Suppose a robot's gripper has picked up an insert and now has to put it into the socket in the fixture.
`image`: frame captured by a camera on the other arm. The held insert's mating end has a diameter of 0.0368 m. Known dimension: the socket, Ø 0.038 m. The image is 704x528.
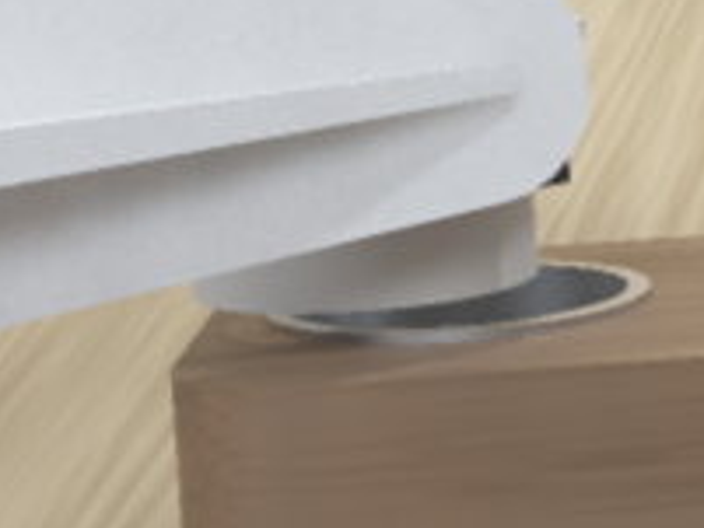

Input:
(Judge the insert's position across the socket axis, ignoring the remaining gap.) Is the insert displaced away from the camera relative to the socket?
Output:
No
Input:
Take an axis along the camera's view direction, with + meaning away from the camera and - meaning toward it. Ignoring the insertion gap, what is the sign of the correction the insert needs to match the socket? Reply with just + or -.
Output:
+
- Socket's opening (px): [459, 293]
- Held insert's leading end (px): [367, 280]
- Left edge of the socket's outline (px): [285, 306]
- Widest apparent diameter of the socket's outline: 345 px
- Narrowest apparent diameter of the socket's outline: 60 px
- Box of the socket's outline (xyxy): [285, 264, 629, 329]
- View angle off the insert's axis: 81 degrees
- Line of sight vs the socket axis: 80 degrees
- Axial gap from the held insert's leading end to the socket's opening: 3.0 mm
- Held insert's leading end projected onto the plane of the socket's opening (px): [368, 308]
